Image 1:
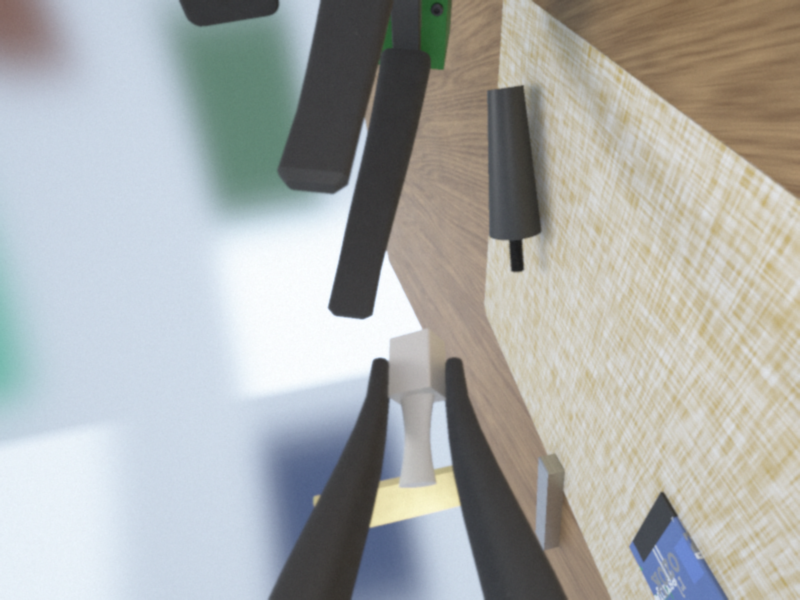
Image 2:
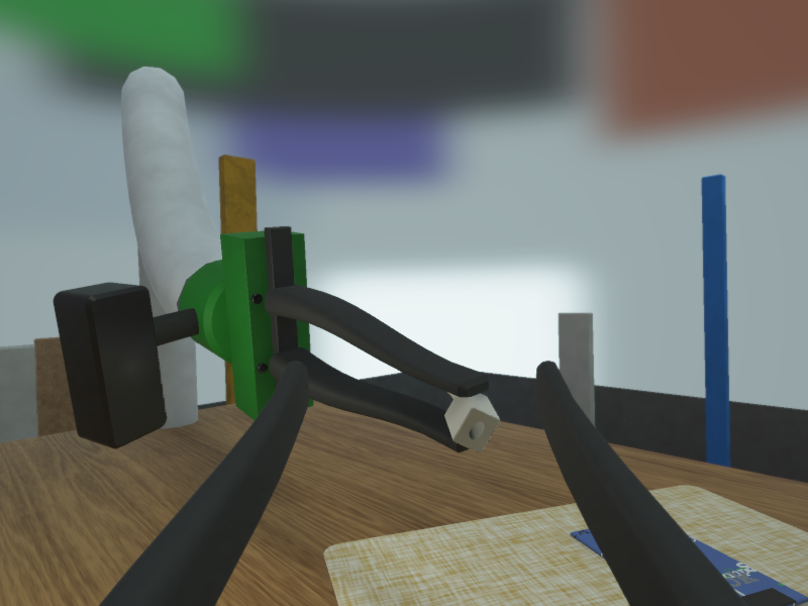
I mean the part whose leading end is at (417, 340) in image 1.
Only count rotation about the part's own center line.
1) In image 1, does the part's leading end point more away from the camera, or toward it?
Away
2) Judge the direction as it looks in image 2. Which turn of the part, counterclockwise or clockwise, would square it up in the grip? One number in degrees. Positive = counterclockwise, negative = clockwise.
29
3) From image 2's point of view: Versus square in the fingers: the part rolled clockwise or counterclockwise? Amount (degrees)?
29 deg clockwise
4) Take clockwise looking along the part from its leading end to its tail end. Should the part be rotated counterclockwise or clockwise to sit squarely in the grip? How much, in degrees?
29 deg counterclockwise
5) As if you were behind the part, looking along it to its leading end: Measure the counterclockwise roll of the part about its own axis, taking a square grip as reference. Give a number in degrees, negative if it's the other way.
29
